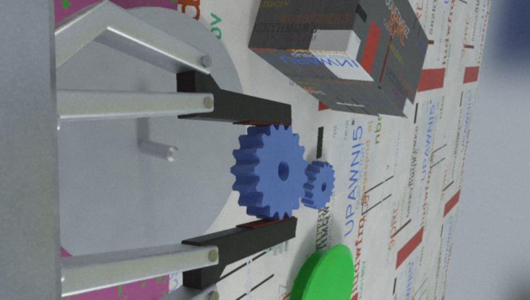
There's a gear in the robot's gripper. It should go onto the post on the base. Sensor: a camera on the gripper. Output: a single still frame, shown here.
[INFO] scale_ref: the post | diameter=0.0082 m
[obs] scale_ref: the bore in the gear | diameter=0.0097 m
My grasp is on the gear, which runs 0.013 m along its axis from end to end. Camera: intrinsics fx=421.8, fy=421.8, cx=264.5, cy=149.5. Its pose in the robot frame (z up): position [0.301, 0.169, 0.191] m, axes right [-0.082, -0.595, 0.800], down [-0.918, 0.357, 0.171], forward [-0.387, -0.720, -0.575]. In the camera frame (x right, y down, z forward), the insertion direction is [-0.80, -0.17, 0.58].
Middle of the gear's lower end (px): (260, 170)
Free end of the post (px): (175, 154)
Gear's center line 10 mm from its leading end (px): (277, 170)
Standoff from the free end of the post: 4.4 cm
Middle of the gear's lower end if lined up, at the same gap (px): (240, 171)
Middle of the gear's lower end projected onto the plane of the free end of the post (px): (197, 155)
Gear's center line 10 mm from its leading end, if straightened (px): (277, 175)

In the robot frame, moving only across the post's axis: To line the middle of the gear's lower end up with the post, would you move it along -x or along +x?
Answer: +x

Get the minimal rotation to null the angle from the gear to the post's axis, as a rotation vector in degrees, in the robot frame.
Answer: [-5, -11, 0]

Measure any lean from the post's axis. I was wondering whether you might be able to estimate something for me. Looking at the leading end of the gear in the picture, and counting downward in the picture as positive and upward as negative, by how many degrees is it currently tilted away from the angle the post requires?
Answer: +12°

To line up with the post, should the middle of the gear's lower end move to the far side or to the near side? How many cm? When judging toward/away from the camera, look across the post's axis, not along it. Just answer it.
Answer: Near side, 1.6 cm

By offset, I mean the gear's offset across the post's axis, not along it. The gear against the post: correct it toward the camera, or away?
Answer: toward the camera

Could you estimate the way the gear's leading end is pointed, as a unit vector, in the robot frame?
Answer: [-0.19, 0.08, -0.98]
